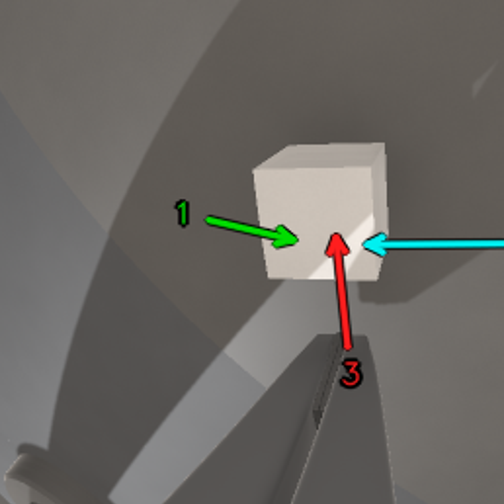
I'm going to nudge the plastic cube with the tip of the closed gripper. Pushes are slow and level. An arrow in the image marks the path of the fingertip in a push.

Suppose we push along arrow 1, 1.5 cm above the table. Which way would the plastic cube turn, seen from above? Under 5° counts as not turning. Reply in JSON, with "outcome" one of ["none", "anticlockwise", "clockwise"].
{"outcome": "anticlockwise"}
